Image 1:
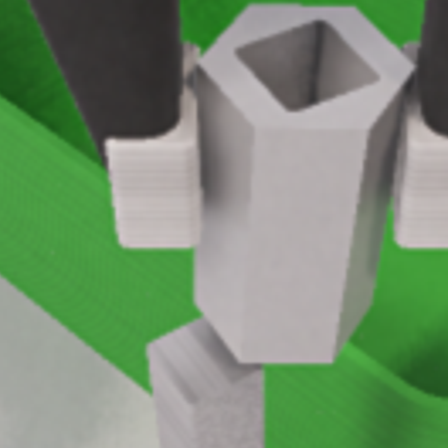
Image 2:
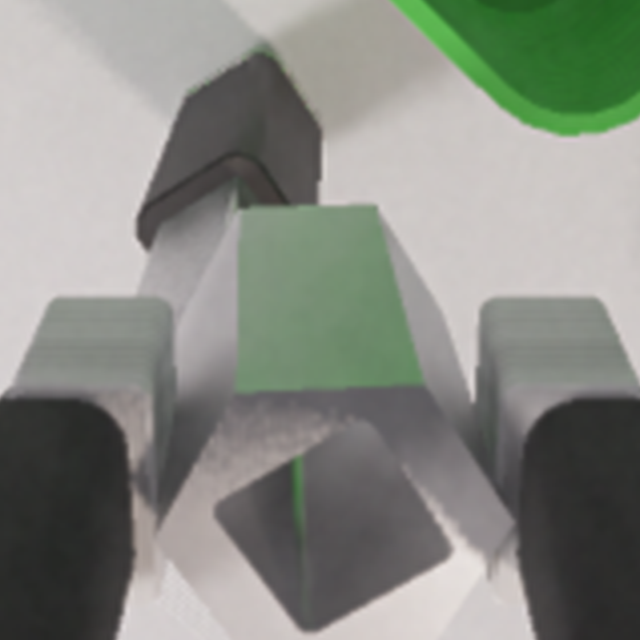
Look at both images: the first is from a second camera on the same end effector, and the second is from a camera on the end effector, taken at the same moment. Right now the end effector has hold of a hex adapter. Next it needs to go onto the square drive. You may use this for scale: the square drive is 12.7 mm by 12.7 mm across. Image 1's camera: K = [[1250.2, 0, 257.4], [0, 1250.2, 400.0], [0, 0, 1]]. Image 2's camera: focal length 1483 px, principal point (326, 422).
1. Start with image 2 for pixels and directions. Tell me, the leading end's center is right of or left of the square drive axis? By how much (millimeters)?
right, 10.2 mm
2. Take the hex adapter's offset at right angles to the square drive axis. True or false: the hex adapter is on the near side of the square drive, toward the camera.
True
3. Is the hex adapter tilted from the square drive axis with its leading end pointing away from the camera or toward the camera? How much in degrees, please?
away, 1 degree
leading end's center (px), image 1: (283, 304)
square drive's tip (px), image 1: (205, 355)
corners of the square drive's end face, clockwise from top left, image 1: (144, 345), (219, 308), (266, 366), (189, 405)
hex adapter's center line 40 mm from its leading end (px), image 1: (304, 84)
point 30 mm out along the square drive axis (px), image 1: (195, 207)
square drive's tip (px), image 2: (200, 368)
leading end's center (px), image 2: (310, 315)
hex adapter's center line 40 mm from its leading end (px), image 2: (332, 512)
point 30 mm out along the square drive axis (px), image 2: (169, 513)
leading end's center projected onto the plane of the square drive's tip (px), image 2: (311, 304)
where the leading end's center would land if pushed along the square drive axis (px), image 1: (282, 317)
